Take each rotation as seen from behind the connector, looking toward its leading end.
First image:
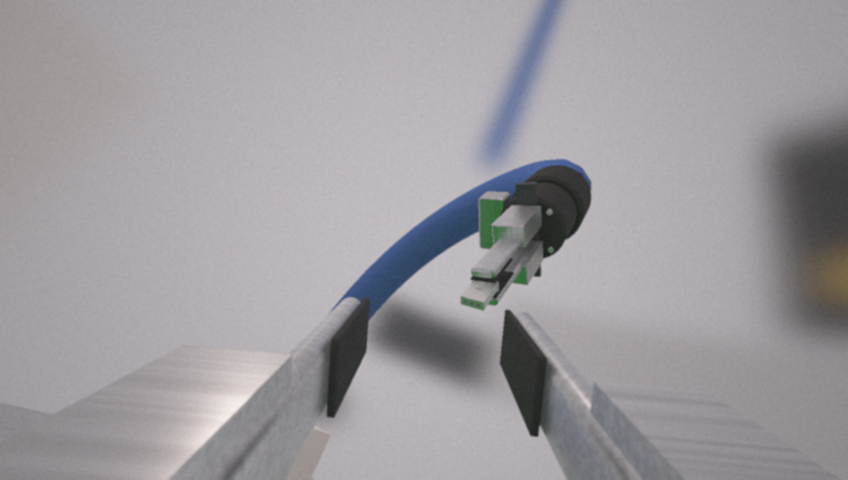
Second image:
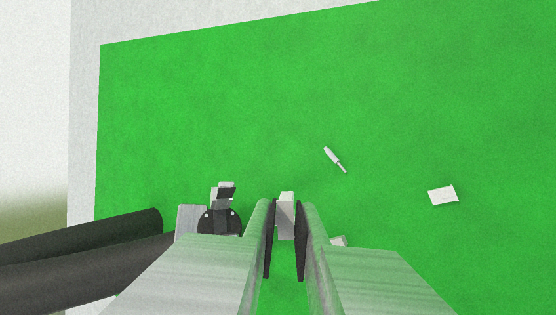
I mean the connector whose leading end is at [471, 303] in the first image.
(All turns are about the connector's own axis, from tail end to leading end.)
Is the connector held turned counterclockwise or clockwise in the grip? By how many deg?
7° counterclockwise

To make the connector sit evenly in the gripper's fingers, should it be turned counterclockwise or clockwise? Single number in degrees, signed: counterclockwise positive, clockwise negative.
-7

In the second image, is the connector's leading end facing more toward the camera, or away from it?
away
